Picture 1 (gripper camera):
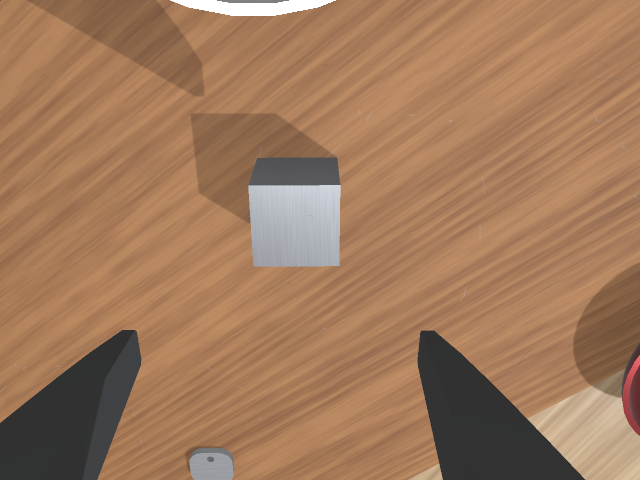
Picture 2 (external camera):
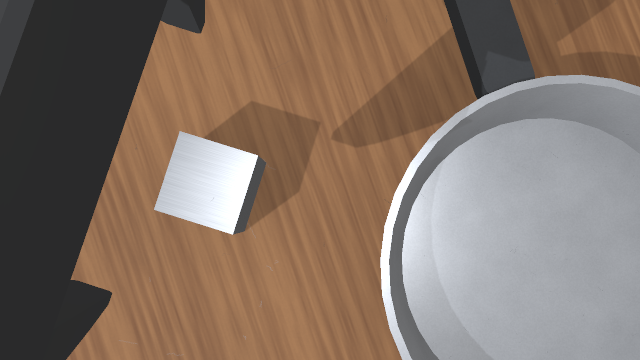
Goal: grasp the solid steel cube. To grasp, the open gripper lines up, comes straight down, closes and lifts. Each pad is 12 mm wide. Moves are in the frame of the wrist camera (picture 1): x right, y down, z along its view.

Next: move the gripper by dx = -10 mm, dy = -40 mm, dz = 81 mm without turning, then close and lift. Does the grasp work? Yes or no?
Yes

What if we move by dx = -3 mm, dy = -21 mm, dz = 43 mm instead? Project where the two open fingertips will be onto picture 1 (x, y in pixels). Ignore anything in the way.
(170, 263) and (388, 263)
